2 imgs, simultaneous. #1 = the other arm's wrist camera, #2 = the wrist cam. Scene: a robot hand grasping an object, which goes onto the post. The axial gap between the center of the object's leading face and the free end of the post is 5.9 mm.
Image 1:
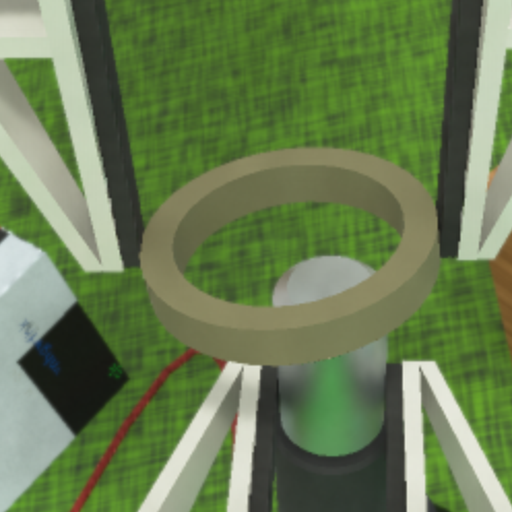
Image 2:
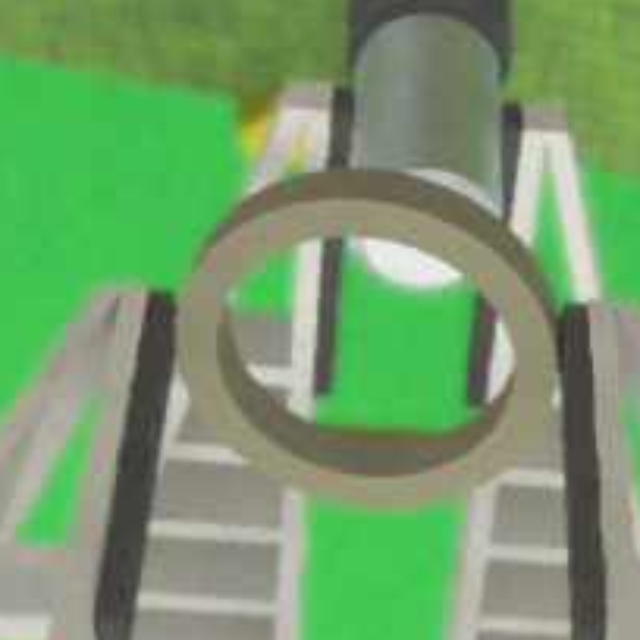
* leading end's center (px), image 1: (295, 268)
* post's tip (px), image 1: (330, 286)
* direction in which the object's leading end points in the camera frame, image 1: [0.09, 0.71, 0.70]
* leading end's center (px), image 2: (373, 326)
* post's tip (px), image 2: (423, 242)
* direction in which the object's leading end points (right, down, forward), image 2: [0.08, -0.60, 0.79]
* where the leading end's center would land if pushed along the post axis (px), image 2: (376, 271)
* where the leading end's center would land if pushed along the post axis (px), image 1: (296, 310)
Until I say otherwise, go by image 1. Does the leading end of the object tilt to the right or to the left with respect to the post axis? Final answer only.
right
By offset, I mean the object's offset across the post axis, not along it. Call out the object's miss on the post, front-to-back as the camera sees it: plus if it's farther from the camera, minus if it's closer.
-3 mm
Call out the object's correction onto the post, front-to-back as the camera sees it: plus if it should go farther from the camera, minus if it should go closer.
+3 mm
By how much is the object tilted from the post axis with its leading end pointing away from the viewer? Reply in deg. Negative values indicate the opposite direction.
-7.7
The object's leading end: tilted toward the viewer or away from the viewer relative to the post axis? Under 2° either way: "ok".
toward
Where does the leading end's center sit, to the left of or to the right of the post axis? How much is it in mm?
3 mm left
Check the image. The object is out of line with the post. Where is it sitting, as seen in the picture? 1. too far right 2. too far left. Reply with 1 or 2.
2
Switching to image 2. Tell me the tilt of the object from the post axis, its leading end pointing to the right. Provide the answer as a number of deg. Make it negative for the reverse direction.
+6.3
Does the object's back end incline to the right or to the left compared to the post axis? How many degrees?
6.3° left
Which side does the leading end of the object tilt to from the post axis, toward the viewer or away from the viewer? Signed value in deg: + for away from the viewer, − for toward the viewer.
+7.7
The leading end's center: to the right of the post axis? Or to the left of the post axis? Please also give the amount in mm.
3 mm left
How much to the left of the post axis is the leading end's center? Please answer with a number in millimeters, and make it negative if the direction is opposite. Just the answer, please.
+3
